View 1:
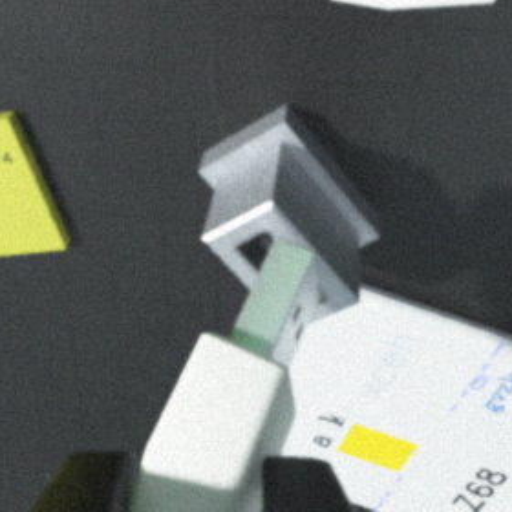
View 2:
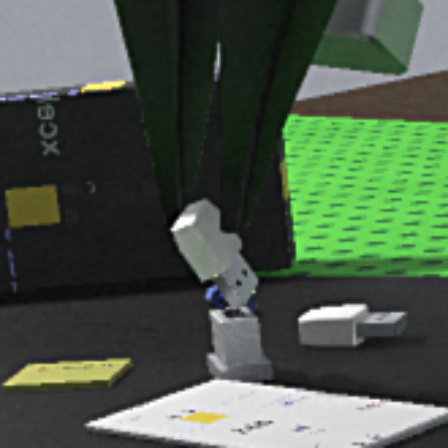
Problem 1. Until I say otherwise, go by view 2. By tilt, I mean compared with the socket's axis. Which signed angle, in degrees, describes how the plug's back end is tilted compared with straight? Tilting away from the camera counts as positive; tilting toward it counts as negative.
-12.0°

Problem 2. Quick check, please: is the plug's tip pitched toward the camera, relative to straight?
No

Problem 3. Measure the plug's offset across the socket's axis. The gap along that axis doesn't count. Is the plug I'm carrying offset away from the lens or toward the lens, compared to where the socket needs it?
It's offset away from the lens.

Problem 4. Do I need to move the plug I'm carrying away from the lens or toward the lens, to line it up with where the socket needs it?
I need to move it toward the lens.

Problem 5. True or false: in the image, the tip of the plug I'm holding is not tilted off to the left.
True

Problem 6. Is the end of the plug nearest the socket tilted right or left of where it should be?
right

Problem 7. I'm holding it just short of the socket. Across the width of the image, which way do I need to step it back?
To the left.

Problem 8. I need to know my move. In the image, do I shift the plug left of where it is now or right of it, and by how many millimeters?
Left of it, 4.1 mm

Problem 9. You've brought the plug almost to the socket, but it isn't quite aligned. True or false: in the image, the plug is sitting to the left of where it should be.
False

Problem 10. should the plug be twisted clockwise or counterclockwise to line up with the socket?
counterclockwise

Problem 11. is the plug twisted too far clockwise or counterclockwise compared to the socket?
clockwise

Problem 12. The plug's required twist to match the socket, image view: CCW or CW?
CCW
